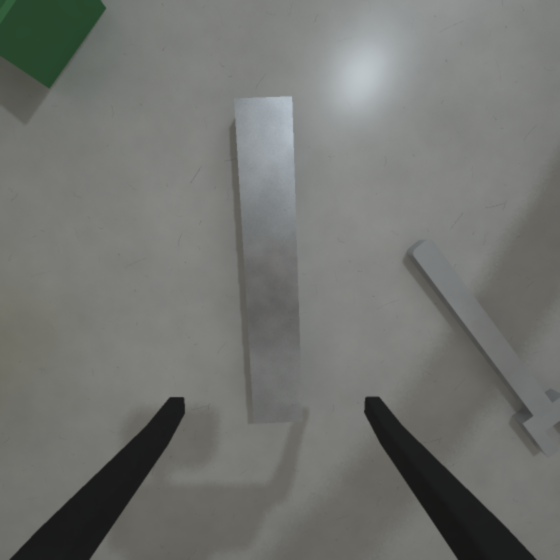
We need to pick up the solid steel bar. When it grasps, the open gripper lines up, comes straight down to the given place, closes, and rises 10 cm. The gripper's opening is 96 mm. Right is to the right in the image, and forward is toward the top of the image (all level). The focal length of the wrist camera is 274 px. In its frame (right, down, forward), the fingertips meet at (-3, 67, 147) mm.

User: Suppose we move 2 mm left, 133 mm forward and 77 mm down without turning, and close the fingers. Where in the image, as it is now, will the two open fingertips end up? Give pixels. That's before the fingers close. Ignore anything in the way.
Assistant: (207, 177) and (336, 178)

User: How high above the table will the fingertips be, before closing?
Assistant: 10 mm

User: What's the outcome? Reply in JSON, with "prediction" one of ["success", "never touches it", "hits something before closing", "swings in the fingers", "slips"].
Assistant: {"prediction": "swings in the fingers"}
